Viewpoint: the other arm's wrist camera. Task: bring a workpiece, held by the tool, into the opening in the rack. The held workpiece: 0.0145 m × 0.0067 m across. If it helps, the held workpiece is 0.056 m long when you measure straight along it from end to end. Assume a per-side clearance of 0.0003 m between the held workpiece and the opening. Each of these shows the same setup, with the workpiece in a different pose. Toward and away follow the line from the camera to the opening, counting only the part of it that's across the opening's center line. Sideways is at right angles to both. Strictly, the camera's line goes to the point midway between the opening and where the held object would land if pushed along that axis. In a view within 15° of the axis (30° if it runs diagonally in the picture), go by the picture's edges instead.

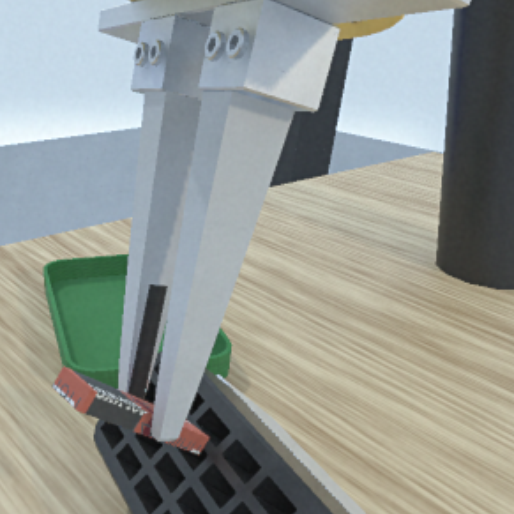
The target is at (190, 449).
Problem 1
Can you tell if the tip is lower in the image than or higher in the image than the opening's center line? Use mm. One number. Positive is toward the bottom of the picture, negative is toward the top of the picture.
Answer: -4.0
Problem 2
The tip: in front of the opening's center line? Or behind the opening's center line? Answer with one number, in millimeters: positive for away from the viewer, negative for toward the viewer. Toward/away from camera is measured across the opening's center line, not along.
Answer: -0.9
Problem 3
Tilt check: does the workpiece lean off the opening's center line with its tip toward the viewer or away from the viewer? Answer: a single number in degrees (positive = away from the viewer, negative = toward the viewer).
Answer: +8

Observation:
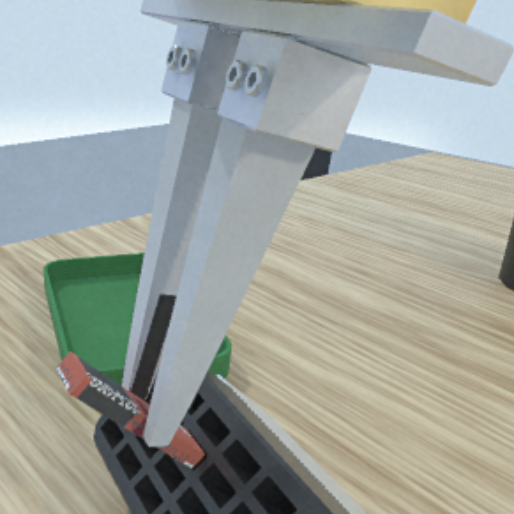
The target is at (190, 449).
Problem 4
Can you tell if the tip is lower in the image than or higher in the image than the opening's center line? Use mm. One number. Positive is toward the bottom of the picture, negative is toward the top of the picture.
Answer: 0.0
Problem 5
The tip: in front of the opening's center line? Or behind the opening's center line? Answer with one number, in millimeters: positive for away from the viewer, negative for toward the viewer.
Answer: -0.1
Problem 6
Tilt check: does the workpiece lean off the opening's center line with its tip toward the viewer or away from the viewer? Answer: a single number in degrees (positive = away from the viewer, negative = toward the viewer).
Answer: 0

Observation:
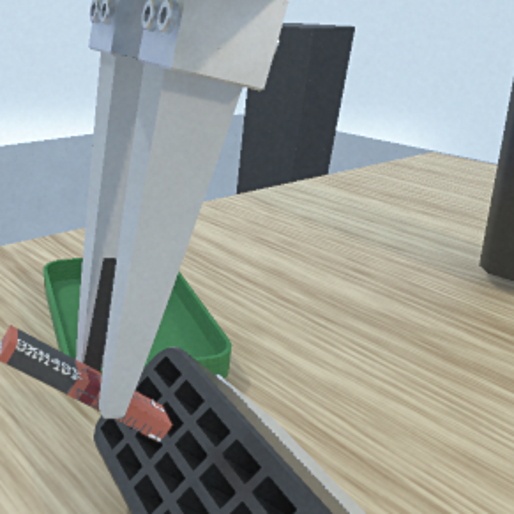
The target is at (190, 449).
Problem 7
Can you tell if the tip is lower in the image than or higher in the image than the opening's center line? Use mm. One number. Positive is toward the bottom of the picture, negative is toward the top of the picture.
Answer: -2.0
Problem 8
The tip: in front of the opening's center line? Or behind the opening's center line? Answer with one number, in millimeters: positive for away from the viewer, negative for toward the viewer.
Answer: -0.2
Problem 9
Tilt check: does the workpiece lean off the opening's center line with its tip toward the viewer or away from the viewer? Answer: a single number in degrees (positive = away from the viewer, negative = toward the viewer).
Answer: -17

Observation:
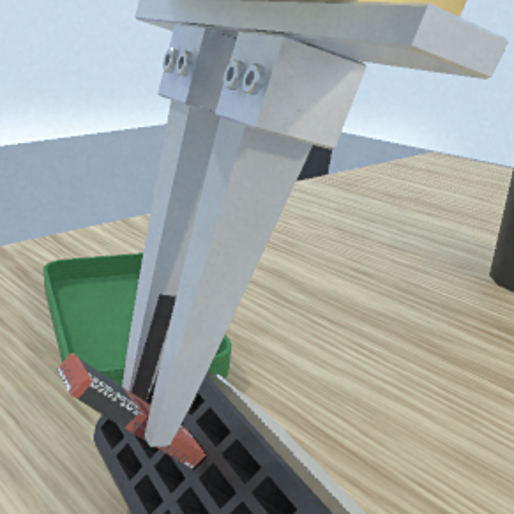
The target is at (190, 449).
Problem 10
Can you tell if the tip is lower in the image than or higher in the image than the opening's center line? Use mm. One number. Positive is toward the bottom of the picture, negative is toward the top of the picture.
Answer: 0.0
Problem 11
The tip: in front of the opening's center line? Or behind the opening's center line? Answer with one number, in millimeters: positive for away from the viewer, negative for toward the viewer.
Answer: 0.0
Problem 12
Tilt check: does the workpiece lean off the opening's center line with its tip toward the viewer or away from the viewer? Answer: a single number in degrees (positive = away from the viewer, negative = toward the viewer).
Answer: 0

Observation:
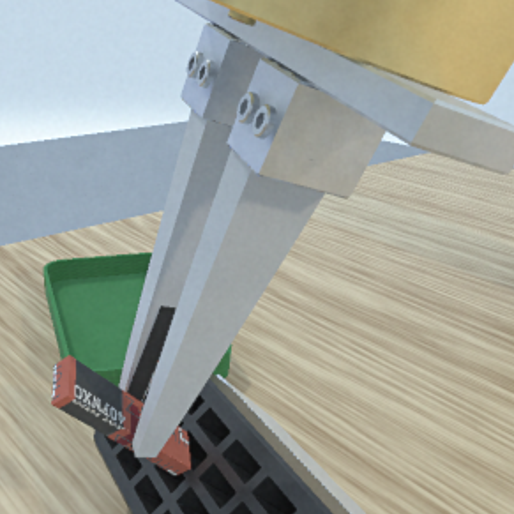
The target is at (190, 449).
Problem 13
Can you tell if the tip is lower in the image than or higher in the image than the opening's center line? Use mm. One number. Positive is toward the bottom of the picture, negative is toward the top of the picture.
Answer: +2.8
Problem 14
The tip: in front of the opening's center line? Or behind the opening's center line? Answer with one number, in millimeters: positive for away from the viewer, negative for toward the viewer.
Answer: +0.9
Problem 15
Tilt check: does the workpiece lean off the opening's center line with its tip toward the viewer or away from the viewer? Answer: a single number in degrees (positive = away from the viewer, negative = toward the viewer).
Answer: 0

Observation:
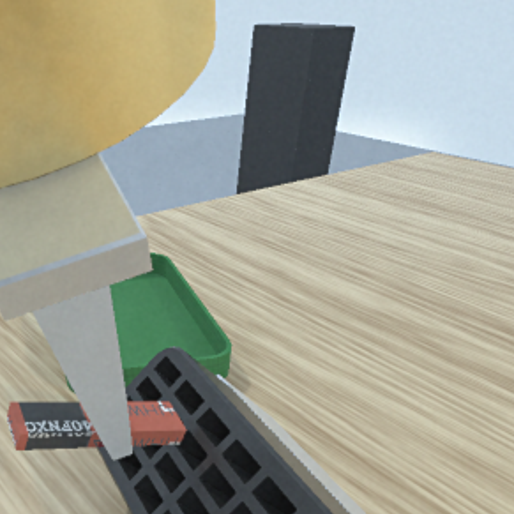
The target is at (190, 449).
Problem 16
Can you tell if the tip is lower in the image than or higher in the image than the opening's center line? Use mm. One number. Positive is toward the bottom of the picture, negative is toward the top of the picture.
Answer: -4.6
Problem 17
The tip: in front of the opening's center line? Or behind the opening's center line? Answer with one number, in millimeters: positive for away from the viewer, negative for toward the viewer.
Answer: +5.7
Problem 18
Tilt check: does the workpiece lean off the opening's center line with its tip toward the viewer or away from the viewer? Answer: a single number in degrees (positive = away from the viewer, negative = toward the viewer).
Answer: -7

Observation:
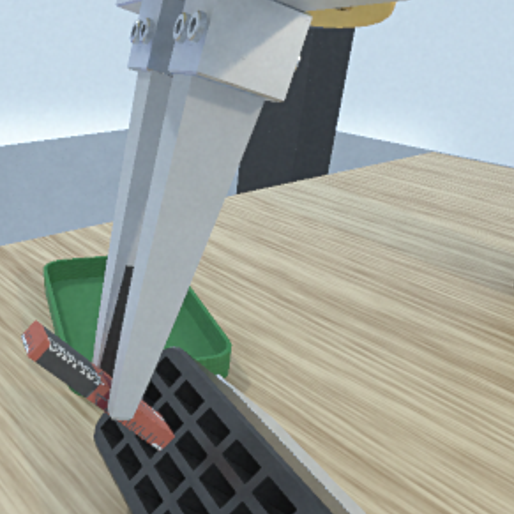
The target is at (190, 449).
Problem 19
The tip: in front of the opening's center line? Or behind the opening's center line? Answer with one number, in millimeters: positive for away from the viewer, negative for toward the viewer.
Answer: +3.7
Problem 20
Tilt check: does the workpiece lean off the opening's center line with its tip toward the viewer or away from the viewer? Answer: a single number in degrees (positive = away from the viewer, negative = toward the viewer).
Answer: -5

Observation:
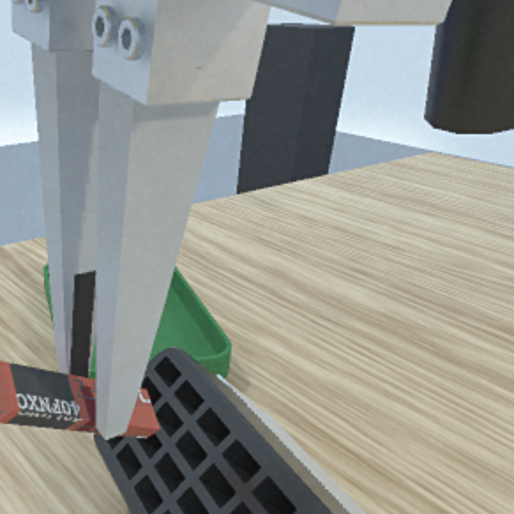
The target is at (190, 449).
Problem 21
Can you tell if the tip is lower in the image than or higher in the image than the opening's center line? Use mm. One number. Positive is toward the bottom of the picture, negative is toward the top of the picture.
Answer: -1.9
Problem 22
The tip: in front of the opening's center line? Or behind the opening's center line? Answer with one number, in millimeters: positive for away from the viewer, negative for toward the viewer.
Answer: +1.9
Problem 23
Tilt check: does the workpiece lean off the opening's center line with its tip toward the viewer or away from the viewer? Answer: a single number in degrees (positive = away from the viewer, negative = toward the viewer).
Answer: +11
